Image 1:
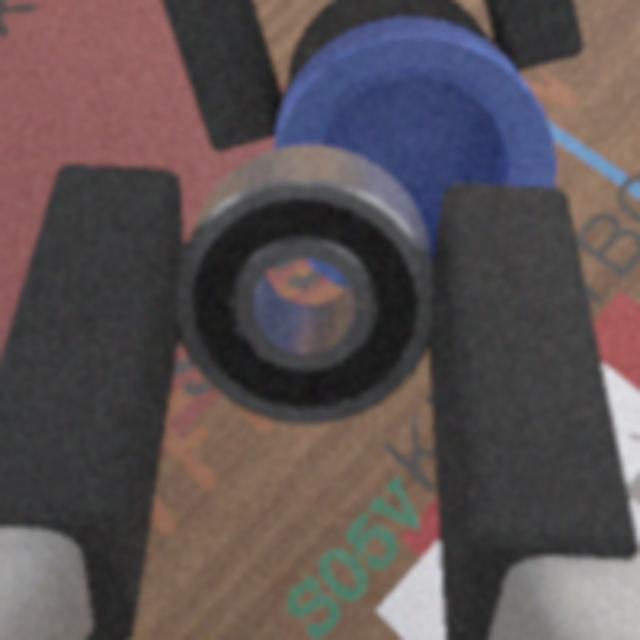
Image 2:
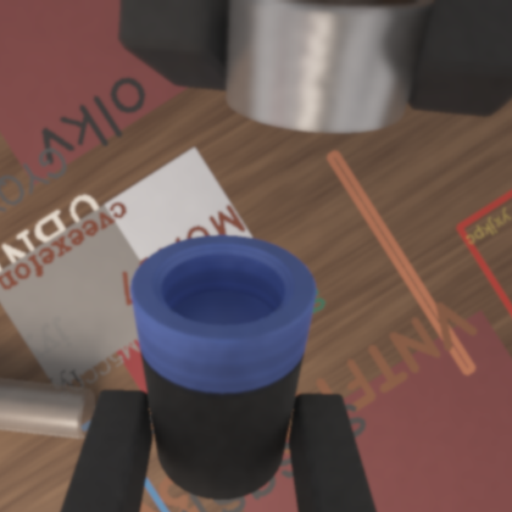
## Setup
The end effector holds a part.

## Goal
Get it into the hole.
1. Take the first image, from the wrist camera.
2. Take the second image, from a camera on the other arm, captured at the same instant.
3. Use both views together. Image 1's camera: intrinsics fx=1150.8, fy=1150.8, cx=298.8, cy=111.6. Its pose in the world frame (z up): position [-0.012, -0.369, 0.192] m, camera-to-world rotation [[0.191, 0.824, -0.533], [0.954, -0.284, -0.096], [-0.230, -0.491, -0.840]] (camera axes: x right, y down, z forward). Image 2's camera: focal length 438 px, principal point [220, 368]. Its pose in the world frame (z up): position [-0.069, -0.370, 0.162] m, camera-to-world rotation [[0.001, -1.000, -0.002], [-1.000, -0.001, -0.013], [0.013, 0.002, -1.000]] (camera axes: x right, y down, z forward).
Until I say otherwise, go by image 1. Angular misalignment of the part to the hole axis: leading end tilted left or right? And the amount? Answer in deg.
right, 1 degree
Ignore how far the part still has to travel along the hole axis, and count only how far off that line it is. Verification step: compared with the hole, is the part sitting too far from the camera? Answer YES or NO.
NO
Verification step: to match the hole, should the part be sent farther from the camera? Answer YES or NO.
YES
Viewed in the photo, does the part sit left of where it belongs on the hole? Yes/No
Yes
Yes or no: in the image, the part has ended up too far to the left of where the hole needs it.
Yes
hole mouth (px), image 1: [413, 174]
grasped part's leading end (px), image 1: [309, 261]
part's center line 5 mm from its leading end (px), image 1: [305, 289]
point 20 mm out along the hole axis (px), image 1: [433, 258]
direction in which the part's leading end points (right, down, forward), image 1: [0.05, -0.23, 0.97]
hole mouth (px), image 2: [223, 279]
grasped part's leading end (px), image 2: [313, 102]
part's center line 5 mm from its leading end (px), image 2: [324, 34]
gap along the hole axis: 21.0 mm
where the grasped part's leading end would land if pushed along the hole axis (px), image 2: [286, 291]
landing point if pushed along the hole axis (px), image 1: [314, 172]
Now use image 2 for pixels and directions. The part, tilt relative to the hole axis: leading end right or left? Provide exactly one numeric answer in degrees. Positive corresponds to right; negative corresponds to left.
-1
